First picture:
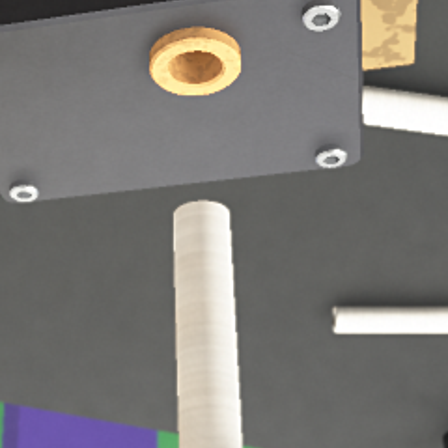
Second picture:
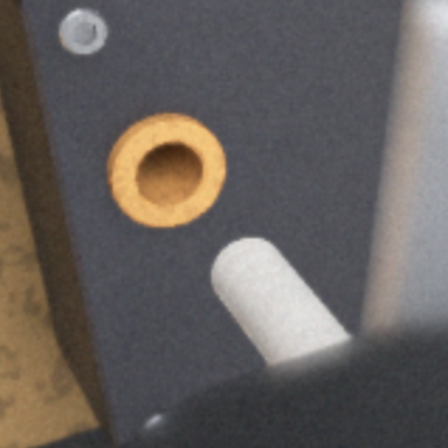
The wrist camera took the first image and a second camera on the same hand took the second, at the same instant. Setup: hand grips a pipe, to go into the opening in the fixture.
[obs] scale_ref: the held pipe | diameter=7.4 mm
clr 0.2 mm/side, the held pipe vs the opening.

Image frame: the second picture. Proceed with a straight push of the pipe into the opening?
Yes. It's lined up and straight, so push it straight in.
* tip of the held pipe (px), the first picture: (201, 215)
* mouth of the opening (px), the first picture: (195, 69)
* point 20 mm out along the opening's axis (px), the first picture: (200, 190)
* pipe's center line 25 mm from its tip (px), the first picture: (208, 395)
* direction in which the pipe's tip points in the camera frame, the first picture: [0.00, -0.88, 0.47]
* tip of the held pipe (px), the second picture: (246, 271)
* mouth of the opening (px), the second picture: (171, 176)
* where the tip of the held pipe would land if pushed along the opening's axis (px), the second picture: (171, 176)
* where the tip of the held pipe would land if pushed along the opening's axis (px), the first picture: (195, 70)
